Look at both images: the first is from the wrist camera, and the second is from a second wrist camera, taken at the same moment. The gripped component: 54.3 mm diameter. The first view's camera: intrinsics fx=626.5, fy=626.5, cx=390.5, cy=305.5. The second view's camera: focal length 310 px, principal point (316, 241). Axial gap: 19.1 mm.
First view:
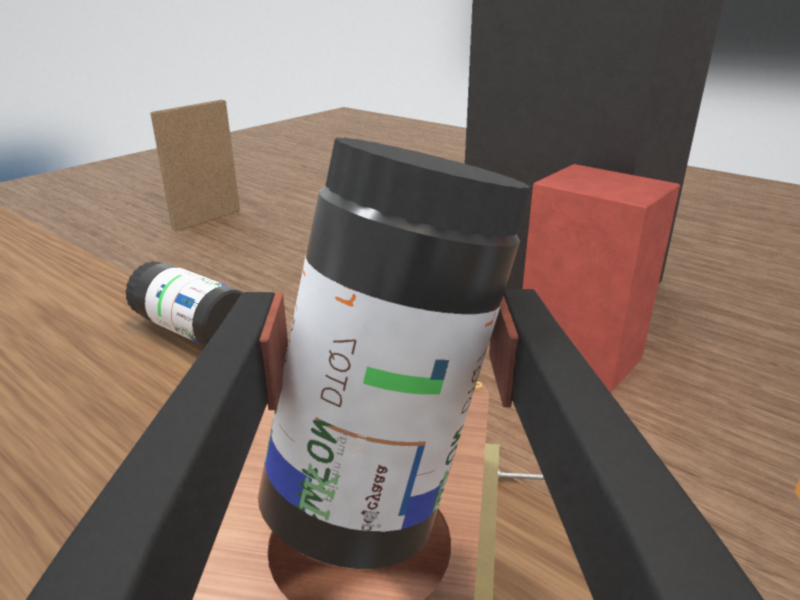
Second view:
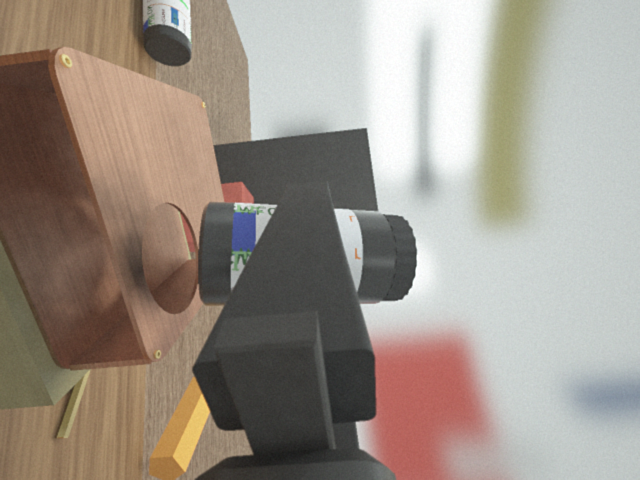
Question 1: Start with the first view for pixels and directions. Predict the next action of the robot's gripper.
Swing the gripped component's tail end 14.8° left and 9.2° toward the camera, pivoting on its leading end. Shift the gripped component 4.3 mm right and 4.7 mm away from the camera. Then slide it straight in.
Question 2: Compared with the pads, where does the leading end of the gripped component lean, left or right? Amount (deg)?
14.0° left
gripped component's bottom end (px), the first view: (344, 510)
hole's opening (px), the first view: (359, 539)
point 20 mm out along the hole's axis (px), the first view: (357, 495)
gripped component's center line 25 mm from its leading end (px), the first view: (362, 440)
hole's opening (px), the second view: (175, 257)
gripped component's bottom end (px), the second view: (205, 253)
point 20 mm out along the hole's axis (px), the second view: (211, 254)
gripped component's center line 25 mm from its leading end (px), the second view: (253, 254)
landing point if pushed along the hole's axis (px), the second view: (169, 256)
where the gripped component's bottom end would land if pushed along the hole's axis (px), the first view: (347, 552)
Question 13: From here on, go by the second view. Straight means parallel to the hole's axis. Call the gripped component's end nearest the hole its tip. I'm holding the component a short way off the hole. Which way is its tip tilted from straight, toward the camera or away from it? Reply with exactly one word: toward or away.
toward
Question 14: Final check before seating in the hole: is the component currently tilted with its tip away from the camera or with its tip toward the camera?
It is tilted with its tip 15.8° toward the camera.
